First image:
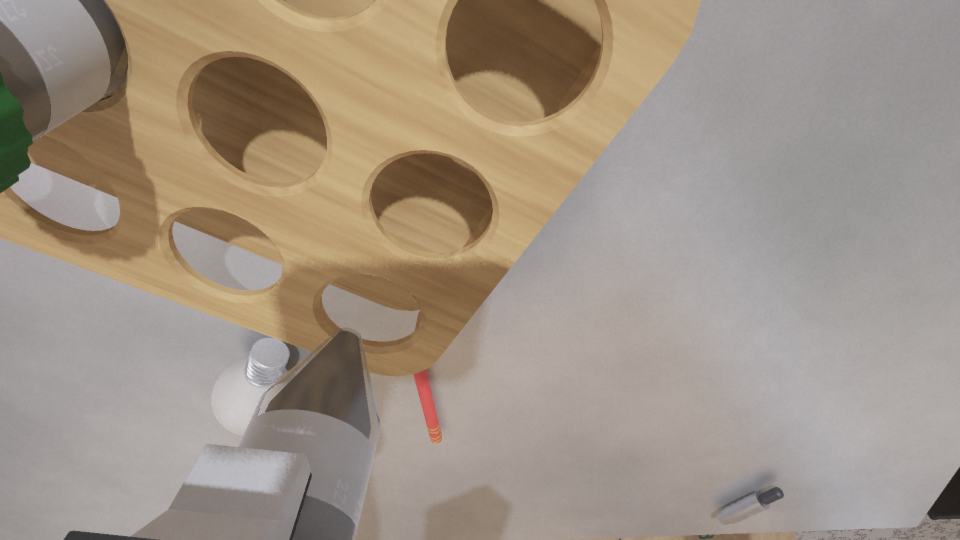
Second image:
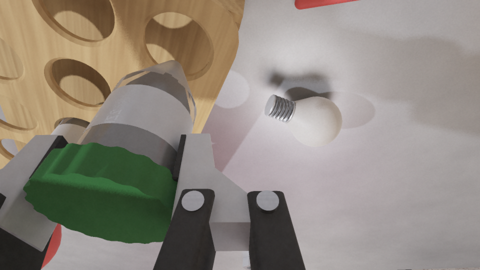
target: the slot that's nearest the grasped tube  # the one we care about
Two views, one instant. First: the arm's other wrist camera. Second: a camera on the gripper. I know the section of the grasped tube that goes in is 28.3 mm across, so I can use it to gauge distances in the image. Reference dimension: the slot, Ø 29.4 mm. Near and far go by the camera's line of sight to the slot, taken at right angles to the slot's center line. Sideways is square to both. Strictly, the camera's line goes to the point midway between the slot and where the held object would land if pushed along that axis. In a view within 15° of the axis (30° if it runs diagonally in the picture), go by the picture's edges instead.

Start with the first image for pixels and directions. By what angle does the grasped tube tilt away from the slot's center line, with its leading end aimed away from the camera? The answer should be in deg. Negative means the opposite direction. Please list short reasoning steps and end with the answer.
Leading end at (348, 336)
30 mm back along its center line: (314, 435)
If it were straight, that would be at (314, 435)
The difference has a component of 0.0 px away from the camera
At about 2.23 px/mm, that's 0.0 / 2.23 = 0.0 mm
Its back end leans asin(0.0 / 30) = 0° that way
Answer: 0

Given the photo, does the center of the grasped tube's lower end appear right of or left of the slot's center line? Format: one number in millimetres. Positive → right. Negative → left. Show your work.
Leading end at (348, 336), slot at (369, 316)
Gap along the axis ≈ 7.9 mm
Pushed straight in, it lands at (355, 315)
Its miss has a component of 14.1 px left
Scale that way ≈ 3.58 px/mm
Offset = 14.1 / 3.58 = 3.9 mm
Answer: -3.9
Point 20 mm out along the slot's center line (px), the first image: (352, 373)
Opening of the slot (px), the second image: (176, 49)
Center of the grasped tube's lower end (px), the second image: (173, 67)
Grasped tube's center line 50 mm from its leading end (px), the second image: (131, 161)
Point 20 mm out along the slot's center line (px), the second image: (164, 75)
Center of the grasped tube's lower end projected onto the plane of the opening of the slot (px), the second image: (178, 58)
